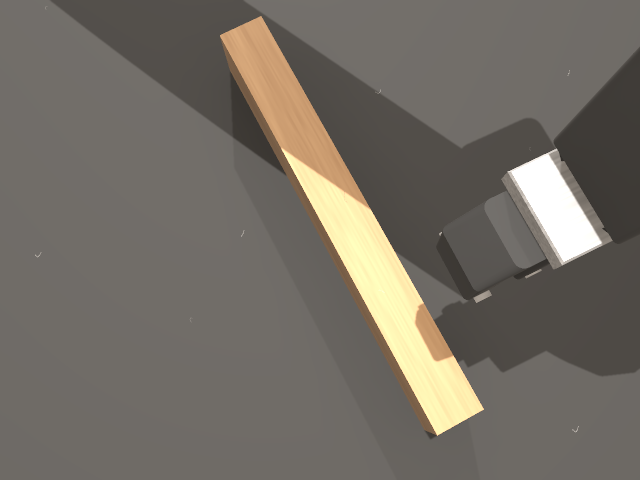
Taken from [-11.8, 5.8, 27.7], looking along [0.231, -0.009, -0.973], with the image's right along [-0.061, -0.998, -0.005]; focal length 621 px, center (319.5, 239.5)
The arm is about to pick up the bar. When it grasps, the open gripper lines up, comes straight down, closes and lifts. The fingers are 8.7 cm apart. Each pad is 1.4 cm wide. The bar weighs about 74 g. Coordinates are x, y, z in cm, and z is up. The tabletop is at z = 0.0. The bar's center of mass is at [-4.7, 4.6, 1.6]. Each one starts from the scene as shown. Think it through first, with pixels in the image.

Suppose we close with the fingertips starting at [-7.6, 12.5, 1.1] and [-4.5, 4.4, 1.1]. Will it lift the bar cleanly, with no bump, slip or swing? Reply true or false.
Open fingertips: [161, 296] and [344, 217]
Their height above the table: 1.1 cm
Way in: a finger hits the bar at [341, 189].
Answer: false

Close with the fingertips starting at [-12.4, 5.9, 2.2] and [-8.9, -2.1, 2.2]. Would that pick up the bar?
Open fingertips: [321, 401] and [509, 303]
Their height above the table: 2.2 cm
Way in: clear.
The fingers overlap it by 0.9 cm from their tips.
Width at the pads: 2.0 cm
Once gripped, the pads press on it head-on.
Weight: about 74 g
Center of mass: [341, 218], 6.5 cm horizontally from the middle of where it's gripped
The pads can hold that.
Answer: Yes.

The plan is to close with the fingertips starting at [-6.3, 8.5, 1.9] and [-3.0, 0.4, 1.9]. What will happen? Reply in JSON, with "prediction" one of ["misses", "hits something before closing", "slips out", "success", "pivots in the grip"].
Open fingertips: [251, 259] and [432, 174]
Their height above the table: 1.9 cm
Way in: clear.
The fingers overlap it by 1.3 cm from their tips.
Width at the pads: 2.0 cm
Once gripped, the pads press on it head-on.
Weight: about 74 g
Center of mass: [341, 218], 0.0 cm horizontally from the middle of where it's gripped
The pads can hold that.
Answer: {"prediction": "success"}

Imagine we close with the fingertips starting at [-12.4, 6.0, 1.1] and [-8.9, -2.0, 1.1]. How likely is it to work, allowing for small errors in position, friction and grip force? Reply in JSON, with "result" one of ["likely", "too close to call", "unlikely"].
Open fingertips: [318, 402] and [499, 308]
Their height above the table: 1.1 cm
Way in: clear.
The fingers overlap it by 2.0 cm from their tips.
Width at the pads: 1.9 cm
Once gripped, the pads press on it head-on.
Weight: about 74 g
Center of mass: [341, 218], 6.5 cm horizontally from the middle of where it's gripped
The pads can hold that.
Answer: {"result": "likely"}

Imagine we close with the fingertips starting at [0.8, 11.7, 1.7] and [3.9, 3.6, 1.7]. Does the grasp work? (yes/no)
Open fingertips: [175, 111] and [349, 39]
Their height above the table: 1.7 cm
Way in: clear.
The fingers overlap it by 1.4 cm from their tips.
Width at the pads: 2.0 cm
Once gripped, the pads press on it head-on.
Weight: about 74 g
Center of mass: [341, 218], 7.7 cm horizontally from the middle of where it's gripped
The pads can hold that.
Answer: yes

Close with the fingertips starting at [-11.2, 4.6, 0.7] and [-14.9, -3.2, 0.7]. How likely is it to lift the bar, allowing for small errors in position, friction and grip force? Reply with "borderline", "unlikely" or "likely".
Open fingertips: [348, 371] and [545, 449]
Their height above the table: 0.7 cm
Way in: clear.
The fingers overlap it by 2.4 cm from their tips.
They only catch its edge, so the first finger pushes it aside.
Answer: unlikely

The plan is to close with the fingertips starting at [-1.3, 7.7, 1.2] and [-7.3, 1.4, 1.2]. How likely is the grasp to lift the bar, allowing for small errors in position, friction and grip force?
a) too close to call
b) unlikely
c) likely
Open fingertips: [266, 152] and [416, 275]
Their height above the table: 1.2 cm
Way in: a finger hits the bar at [269, 127].
Answer: b
